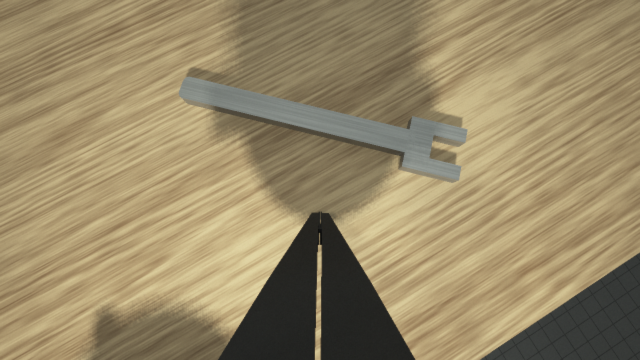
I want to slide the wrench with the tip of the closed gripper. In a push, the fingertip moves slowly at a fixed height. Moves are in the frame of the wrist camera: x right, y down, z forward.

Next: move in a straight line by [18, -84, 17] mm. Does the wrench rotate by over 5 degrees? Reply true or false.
true
